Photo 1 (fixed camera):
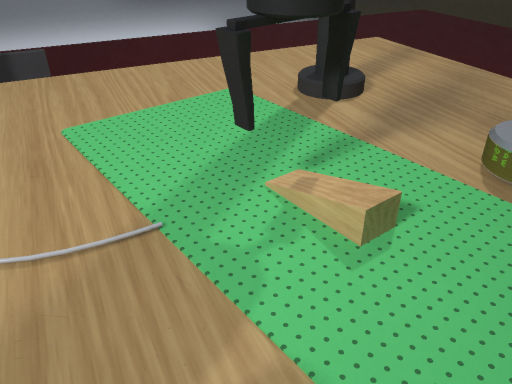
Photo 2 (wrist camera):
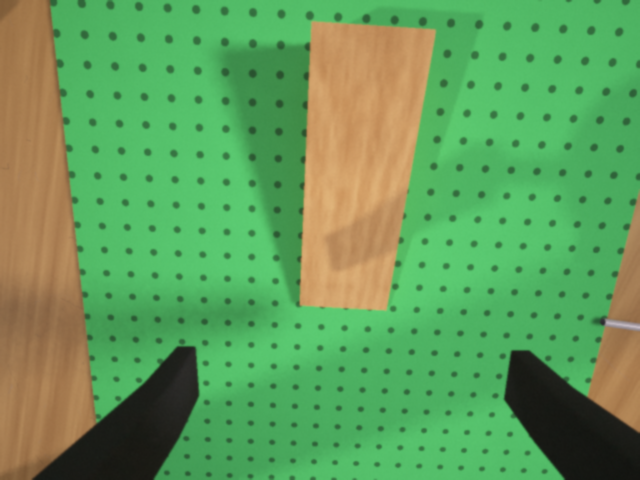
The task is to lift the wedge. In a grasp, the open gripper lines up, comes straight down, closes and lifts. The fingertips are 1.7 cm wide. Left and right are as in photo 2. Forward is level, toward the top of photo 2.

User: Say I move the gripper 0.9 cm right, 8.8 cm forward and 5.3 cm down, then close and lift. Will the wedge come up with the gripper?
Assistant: Yes.

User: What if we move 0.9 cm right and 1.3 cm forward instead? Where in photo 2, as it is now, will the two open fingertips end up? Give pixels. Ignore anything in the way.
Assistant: (226, 331) and (544, 335)

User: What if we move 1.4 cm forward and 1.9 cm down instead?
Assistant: (211, 302) and (486, 305)
